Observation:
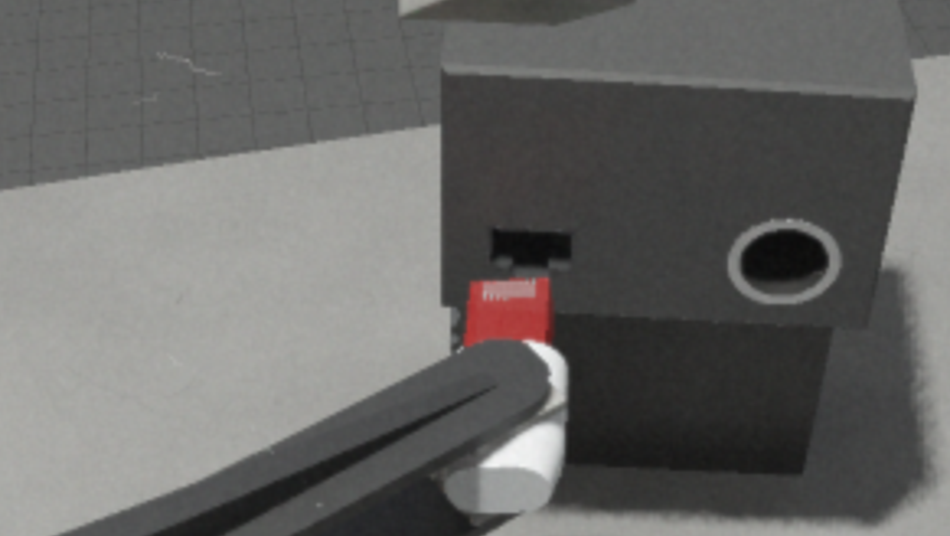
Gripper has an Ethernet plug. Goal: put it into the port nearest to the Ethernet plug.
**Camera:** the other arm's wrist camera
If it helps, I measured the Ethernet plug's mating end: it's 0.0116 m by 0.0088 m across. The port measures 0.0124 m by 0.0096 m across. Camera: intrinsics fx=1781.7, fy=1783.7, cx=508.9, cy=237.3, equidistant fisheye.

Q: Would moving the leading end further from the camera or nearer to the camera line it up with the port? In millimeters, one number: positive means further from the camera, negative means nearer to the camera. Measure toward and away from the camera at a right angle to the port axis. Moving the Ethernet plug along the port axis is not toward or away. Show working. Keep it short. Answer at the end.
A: Leading end at (513, 294), port at (530, 249)
Gap along the axis ≈ 10.2 mm
Pushed straight in, it lands at (516, 249)
Its miss has a component of 0.9 px further from the camera
Scale that way ≈ 4.88 px/mm
Offset = 0.9 / 4.88 = 0.2 mm
Final answer: -0.2
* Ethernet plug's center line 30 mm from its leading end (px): (501, 450)
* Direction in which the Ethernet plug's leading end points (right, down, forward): [0.06, -0.70, 0.72]
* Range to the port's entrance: 27.4 cm
